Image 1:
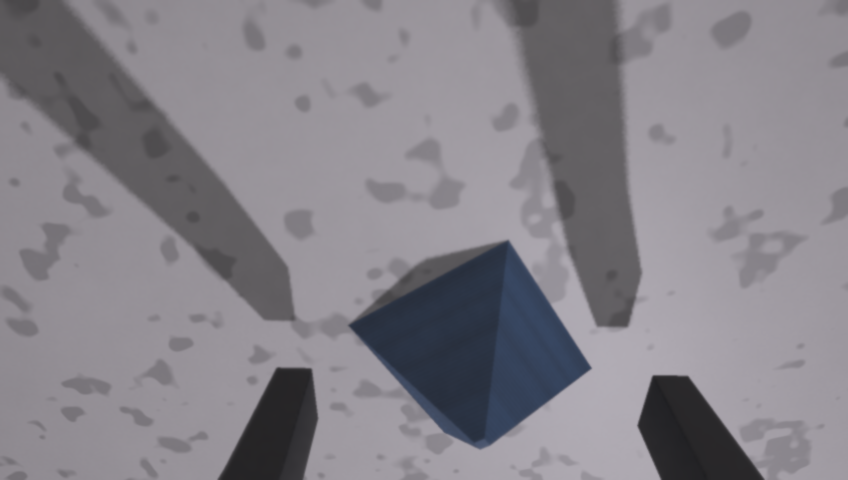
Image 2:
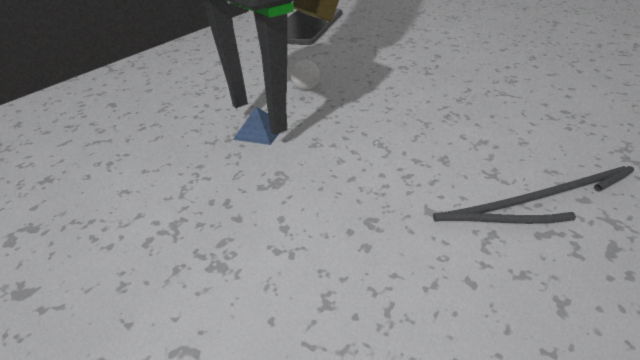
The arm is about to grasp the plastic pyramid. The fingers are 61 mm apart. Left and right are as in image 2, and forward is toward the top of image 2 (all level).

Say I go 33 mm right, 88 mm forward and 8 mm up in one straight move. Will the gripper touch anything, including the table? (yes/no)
no
